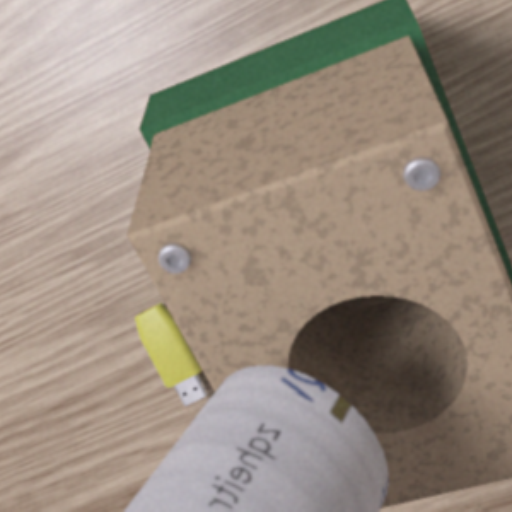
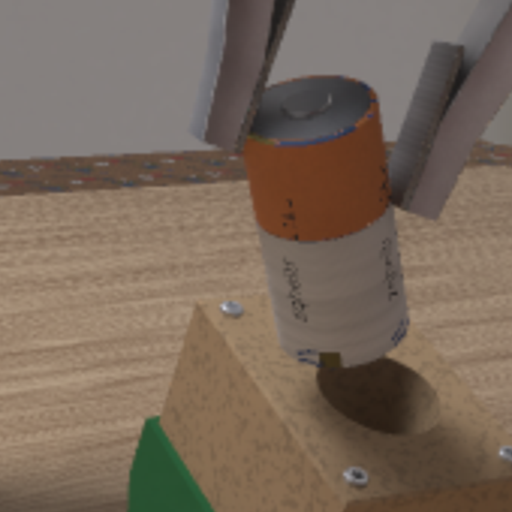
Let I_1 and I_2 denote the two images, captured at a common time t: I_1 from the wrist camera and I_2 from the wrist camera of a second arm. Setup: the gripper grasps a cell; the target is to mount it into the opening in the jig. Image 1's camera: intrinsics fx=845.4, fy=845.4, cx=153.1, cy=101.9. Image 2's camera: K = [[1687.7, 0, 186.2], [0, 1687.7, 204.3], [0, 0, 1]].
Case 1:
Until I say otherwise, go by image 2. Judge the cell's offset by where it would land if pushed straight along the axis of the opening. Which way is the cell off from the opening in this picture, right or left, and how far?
Left, 11 mm
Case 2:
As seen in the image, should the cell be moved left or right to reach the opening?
Right
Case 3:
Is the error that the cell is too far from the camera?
No
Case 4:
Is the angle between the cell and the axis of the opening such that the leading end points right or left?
Right
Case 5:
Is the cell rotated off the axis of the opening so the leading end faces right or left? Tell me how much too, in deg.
23° right
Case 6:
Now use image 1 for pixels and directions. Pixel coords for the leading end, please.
(296, 445)
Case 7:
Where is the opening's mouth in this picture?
(376, 367)
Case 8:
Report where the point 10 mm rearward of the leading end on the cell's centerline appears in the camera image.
(266, 496)
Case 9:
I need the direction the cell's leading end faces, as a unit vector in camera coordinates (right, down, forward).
[0.52, -0.35, 0.78]
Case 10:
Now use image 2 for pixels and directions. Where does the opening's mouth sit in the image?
(379, 392)
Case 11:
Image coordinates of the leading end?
(343, 328)
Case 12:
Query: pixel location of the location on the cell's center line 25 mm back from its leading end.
(325, 222)
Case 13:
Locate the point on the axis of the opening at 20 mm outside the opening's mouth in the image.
(409, 313)
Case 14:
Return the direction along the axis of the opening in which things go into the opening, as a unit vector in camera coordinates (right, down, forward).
[-0.24, 0.83, 0.50]
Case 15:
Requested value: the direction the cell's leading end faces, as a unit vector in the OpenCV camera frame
[0.18, 0.84, 0.51]
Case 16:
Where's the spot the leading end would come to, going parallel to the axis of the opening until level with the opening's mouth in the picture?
(322, 386)
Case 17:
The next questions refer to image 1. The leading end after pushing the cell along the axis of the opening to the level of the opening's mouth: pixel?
(293, 371)
